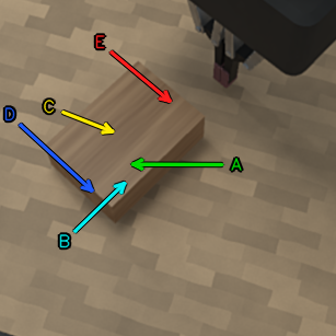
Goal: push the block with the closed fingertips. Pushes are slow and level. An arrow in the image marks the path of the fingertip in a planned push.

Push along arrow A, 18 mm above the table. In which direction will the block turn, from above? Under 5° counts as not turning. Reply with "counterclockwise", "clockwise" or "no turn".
clockwise
